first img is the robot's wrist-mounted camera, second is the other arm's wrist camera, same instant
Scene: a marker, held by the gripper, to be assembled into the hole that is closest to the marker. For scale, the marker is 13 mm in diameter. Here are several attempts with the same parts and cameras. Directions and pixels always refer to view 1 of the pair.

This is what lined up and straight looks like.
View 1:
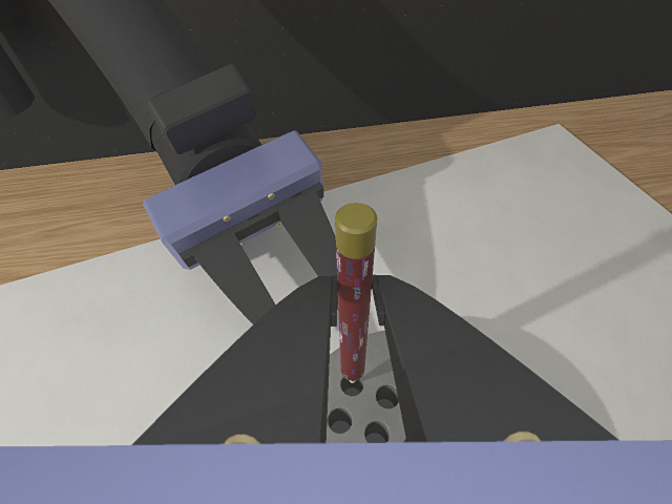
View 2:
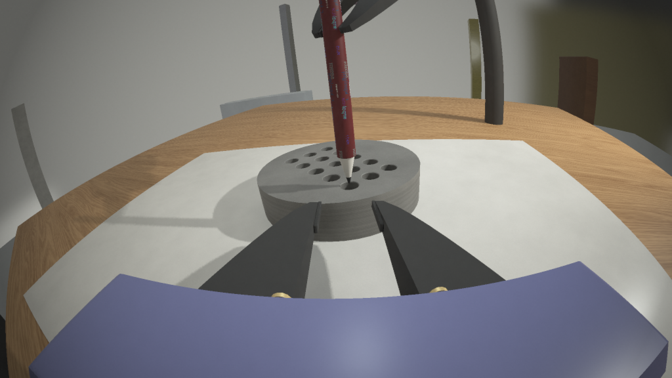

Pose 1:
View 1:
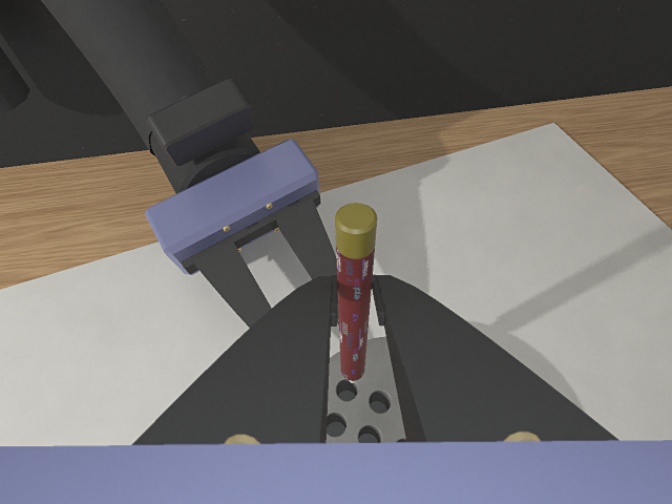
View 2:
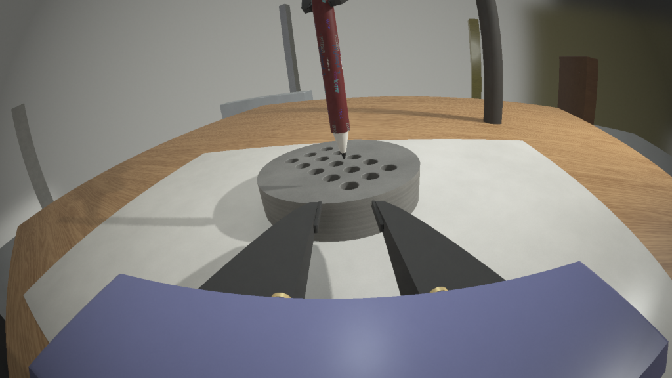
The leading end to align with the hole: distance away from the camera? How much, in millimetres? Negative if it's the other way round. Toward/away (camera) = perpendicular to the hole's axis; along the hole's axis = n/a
1.4

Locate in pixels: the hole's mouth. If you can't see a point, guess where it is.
(346, 389)

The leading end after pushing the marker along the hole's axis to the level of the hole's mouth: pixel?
(351, 392)

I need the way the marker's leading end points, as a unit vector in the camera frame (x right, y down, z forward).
[0.02, 0.61, 0.79]

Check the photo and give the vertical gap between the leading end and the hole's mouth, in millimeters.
19.3 mm

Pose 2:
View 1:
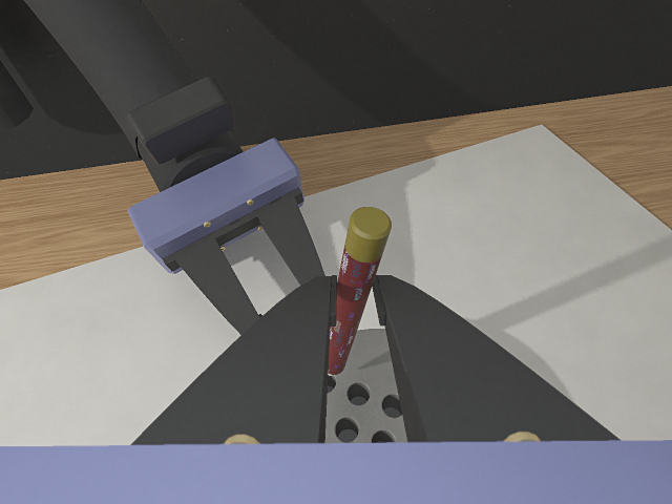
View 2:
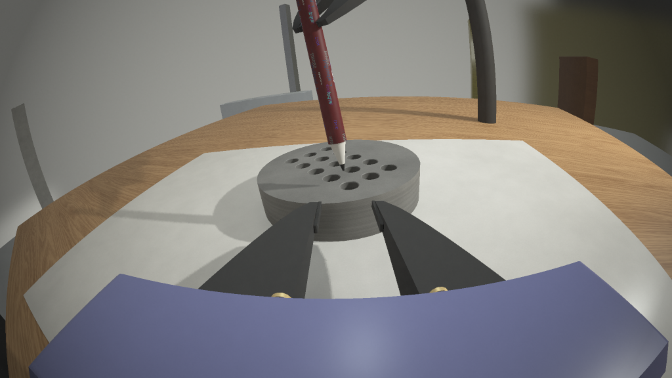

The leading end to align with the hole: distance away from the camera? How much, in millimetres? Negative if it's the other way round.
1.0

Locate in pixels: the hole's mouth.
(325, 382)

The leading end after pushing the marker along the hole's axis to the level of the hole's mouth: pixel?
(331, 382)

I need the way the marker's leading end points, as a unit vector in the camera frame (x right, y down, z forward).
[-0.10, 0.58, 0.81]

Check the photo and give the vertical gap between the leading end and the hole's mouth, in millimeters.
10.8 mm

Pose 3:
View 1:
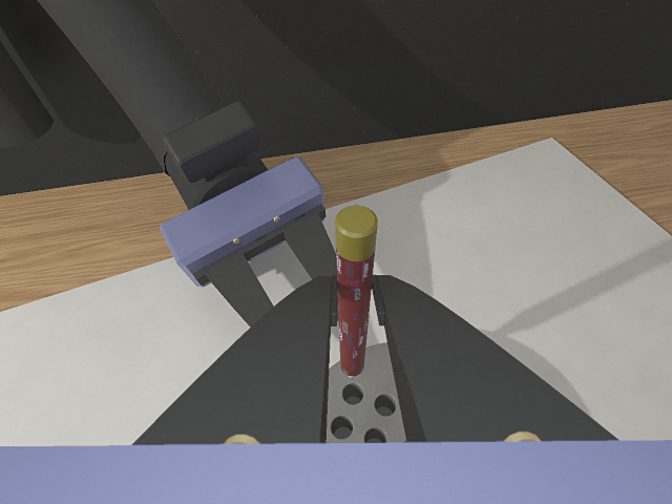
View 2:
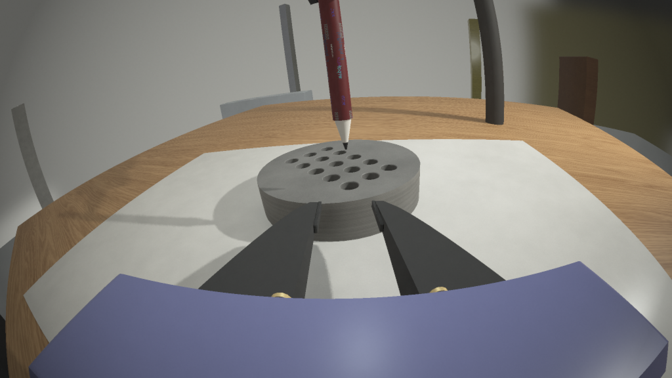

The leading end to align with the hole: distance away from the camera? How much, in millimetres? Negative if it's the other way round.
-0.1

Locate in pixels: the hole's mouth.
(353, 393)

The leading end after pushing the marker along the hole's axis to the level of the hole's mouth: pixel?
(352, 393)

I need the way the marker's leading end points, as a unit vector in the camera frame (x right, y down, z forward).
[0.02, 0.59, 0.81]

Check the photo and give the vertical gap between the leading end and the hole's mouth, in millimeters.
27.0 mm

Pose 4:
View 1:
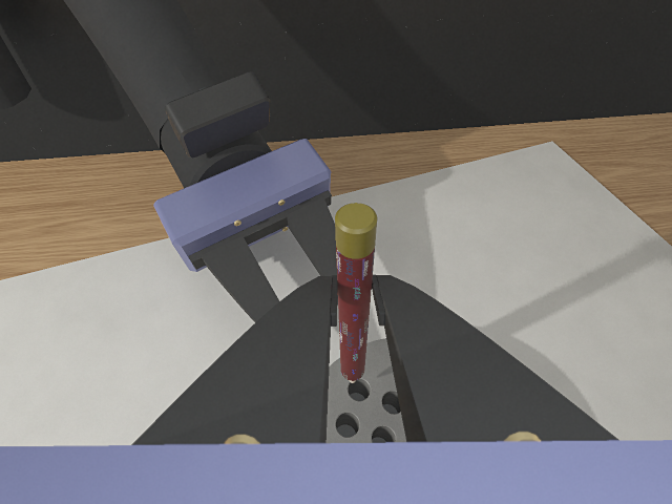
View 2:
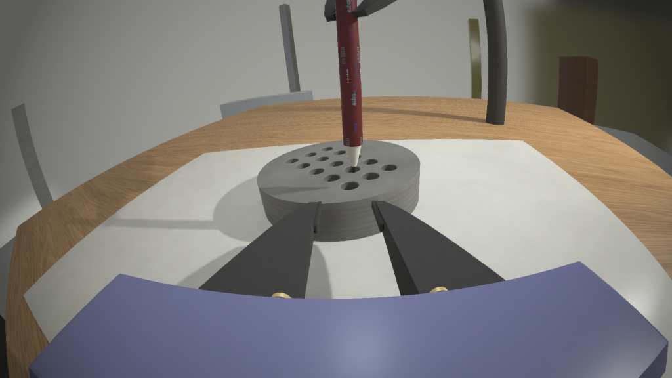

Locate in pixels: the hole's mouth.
(359, 389)

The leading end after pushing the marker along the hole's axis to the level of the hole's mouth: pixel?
(351, 389)

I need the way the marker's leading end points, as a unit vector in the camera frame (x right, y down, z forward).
[0.02, 0.61, 0.79]

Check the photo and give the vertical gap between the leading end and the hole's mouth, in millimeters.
10.6 mm
